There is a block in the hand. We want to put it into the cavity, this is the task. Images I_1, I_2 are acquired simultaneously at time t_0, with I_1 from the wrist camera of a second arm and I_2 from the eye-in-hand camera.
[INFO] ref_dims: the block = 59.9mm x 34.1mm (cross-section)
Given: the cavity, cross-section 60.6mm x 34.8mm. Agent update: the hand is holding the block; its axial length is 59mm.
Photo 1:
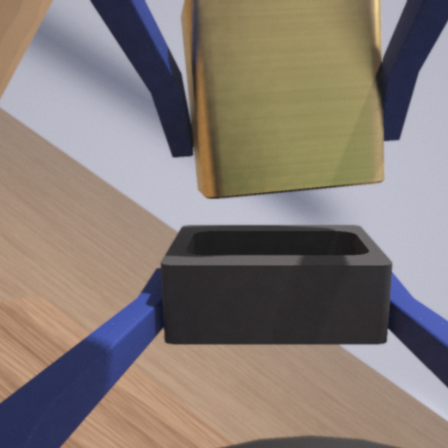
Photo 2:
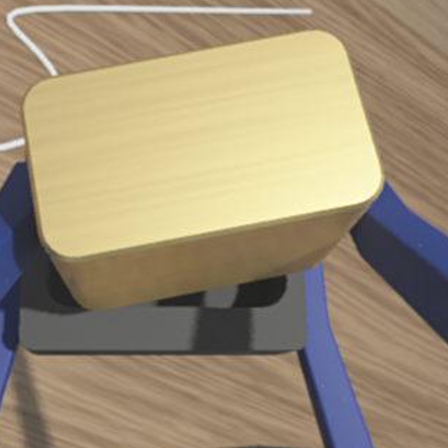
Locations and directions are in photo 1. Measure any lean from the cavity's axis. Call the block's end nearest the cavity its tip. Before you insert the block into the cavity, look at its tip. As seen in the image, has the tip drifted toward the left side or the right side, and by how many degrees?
The right side, 5 degrees
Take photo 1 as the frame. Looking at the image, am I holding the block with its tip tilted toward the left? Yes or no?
No
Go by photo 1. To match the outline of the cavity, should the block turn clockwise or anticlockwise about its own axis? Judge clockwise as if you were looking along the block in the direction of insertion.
clockwise
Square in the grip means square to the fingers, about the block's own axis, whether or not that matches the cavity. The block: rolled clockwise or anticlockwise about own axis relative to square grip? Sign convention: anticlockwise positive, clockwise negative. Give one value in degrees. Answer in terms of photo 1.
11
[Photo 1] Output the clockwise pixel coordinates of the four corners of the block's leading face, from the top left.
[199, 190], [351, 176], [387, 182], [208, 200]
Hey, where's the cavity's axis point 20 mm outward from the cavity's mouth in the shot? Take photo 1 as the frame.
[276, 185]
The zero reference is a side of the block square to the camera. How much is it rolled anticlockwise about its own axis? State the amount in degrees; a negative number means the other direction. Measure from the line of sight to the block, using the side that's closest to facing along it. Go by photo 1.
14
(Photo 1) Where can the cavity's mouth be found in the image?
[276, 242]
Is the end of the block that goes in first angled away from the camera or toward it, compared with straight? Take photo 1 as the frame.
toward
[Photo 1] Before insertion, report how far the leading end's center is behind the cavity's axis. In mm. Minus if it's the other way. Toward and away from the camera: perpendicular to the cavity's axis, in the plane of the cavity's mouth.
1.3
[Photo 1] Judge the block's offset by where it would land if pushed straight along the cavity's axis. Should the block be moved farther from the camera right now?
No
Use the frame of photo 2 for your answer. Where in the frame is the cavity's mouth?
[166, 237]
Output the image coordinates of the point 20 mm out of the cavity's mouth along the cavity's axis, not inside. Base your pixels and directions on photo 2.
[173, 222]
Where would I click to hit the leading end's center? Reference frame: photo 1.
[287, 186]
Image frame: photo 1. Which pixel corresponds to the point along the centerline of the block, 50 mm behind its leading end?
[278, 31]
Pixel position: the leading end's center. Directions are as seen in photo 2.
[189, 218]
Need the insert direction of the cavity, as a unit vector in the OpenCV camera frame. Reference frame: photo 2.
[-0.05, 0.30, 0.95]
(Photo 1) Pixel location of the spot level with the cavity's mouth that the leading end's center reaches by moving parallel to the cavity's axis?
[286, 241]
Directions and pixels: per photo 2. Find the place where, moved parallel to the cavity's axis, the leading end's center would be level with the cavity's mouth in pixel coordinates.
[181, 233]
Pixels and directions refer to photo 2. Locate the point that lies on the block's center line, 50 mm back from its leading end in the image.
[197, 154]
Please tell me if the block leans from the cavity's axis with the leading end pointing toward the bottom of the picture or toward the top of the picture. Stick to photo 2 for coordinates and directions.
down
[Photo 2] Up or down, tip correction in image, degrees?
Up 3°
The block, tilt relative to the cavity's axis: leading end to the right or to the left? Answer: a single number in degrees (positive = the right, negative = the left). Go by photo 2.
4
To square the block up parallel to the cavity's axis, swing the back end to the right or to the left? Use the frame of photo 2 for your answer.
right
